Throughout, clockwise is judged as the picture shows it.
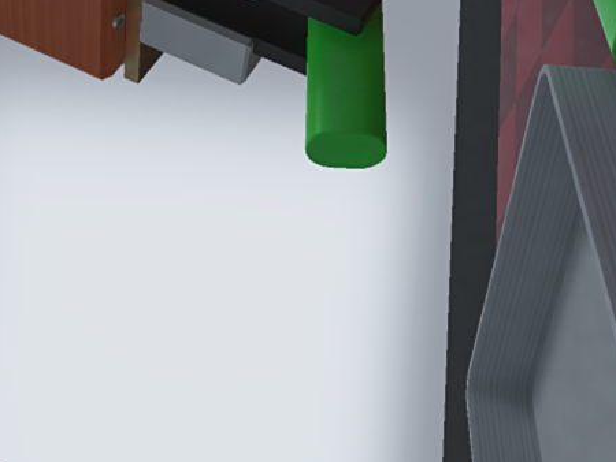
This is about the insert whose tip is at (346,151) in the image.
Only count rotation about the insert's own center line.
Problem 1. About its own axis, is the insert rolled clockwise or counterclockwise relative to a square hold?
Counterclockwise
